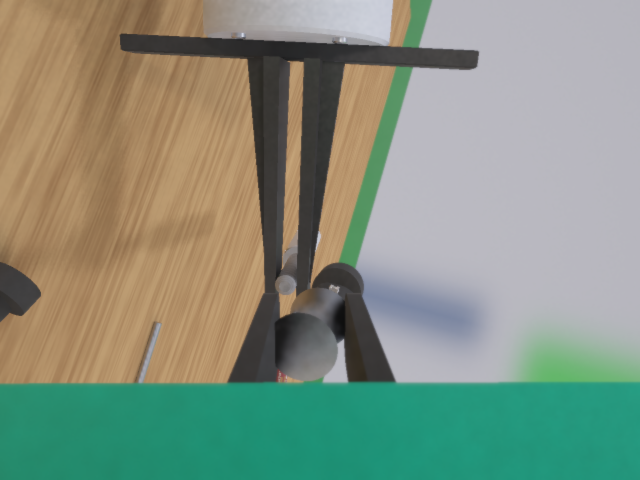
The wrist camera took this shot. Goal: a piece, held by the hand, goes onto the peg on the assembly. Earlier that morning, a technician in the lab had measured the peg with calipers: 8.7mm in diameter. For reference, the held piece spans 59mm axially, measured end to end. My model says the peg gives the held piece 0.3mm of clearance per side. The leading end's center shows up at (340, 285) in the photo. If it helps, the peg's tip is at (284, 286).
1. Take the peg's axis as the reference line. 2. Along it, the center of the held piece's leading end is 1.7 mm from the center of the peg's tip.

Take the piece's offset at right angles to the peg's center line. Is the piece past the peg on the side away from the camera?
No
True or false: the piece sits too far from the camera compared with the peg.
False
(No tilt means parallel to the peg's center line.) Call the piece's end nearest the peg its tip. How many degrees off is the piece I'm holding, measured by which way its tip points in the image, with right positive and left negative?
9°
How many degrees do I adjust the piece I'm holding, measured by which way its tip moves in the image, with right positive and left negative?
-9°
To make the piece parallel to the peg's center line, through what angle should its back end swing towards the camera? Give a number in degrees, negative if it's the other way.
3
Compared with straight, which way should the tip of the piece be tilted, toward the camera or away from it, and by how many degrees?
Away from the camera, 3°
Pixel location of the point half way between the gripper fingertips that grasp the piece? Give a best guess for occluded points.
(312, 318)
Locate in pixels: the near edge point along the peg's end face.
(286, 281)
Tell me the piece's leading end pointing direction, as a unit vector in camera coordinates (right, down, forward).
[0.22, -0.21, 0.95]
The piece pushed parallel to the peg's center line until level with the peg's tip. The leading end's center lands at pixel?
(340, 284)
